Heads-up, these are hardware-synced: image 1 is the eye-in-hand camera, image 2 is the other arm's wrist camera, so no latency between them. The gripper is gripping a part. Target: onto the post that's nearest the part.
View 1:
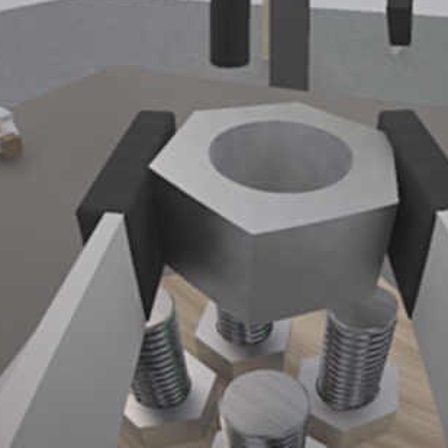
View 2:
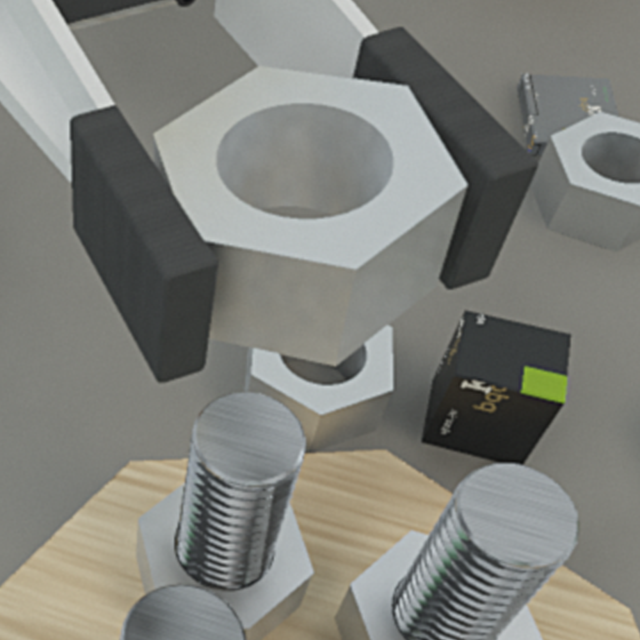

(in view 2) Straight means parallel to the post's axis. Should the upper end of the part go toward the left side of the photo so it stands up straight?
No
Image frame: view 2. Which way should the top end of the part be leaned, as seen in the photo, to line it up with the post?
Right
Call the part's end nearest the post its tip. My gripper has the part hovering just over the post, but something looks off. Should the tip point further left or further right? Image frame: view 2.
Further left.
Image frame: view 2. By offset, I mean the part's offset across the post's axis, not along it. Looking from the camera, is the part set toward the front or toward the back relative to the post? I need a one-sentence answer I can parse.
It is set toward the front.
